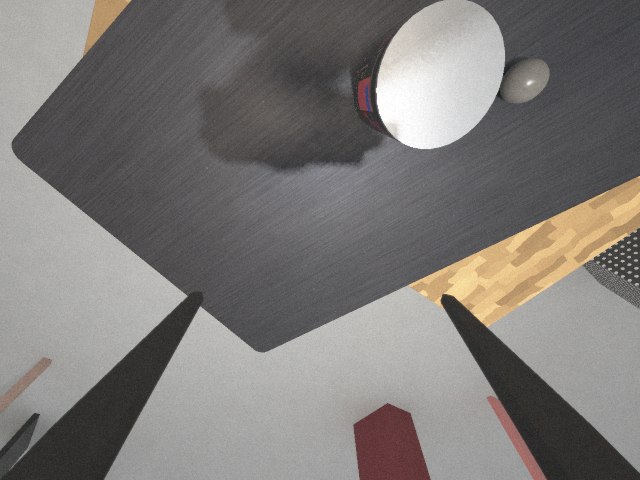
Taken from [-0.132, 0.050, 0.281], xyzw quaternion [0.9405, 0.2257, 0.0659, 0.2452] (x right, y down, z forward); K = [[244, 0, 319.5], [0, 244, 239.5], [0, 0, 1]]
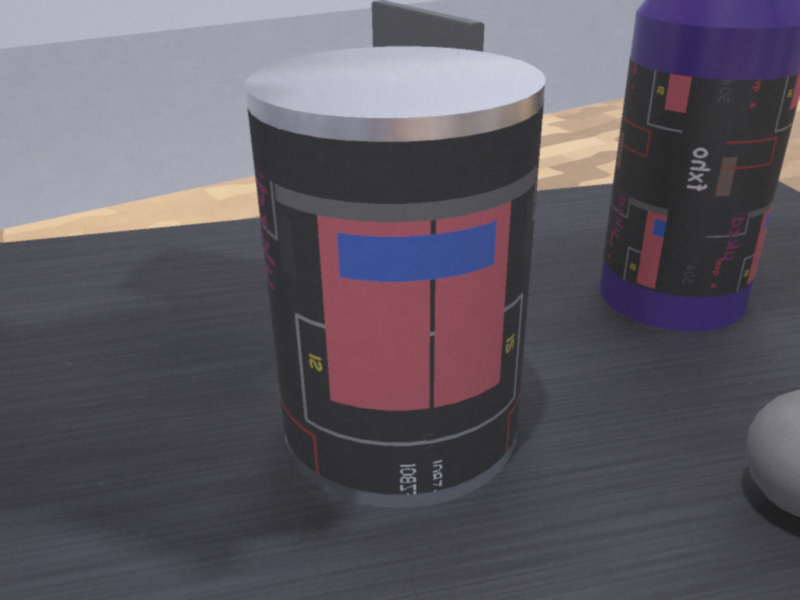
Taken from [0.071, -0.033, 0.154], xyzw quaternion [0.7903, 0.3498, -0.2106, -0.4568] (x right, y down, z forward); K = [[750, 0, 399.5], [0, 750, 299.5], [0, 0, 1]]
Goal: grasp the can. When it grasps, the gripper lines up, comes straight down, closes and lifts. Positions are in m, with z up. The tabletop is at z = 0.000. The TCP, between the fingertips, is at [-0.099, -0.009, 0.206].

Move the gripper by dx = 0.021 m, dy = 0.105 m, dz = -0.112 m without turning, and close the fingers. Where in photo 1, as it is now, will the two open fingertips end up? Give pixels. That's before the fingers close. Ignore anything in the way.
[348, 73] and [498, 78]

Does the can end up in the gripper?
Yes.

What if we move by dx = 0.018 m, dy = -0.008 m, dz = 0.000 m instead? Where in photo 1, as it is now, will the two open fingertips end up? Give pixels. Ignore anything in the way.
[239, 321] and [460, 322]

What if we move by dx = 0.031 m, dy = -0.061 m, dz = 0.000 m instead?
[231, 391] and [409, 392]

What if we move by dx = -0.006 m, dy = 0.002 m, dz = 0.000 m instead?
[188, 285] and [433, 288]

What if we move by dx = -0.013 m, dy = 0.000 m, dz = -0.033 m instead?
[204, 241] and [393, 244]

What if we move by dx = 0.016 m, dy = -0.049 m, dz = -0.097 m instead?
[253, 262] and [367, 264]

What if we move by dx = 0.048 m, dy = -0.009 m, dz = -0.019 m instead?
[303, 312] and [482, 314]

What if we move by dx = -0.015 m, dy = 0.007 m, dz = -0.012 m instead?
[183, 252] and [413, 255]

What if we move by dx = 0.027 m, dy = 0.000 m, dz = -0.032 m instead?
[277, 271] and [454, 274]
